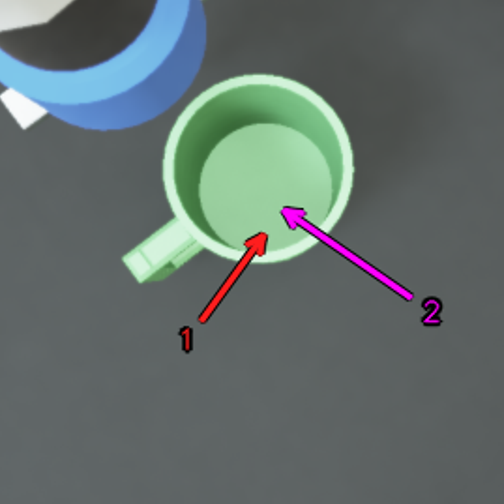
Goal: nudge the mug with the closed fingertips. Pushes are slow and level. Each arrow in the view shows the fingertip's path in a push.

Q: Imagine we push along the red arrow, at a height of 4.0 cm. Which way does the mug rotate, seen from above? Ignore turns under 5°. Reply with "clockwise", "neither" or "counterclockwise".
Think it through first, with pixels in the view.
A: The push goes from [202, 319] to [262, 236].
In the view, it goes mostly up.
The center of mass is at [252, 189].
The push's line passes right of the center of mass.
Pushing up, right of the center of mass, turns it counterclockwise.
Answer: counterclockwise
